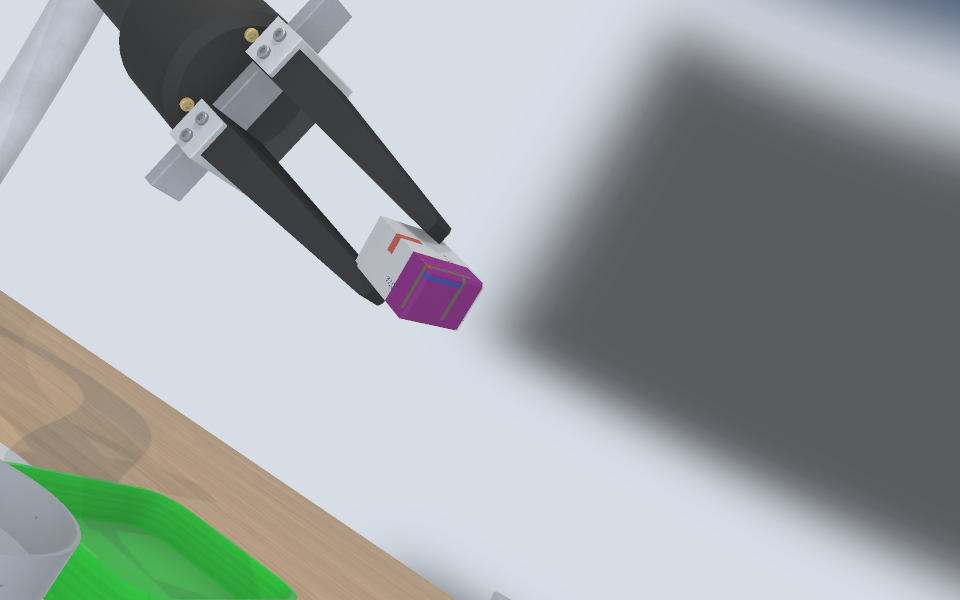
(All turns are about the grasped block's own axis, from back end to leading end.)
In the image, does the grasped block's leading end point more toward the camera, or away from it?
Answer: toward

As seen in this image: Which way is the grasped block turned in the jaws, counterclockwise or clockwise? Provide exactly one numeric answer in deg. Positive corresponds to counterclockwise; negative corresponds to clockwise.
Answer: 18
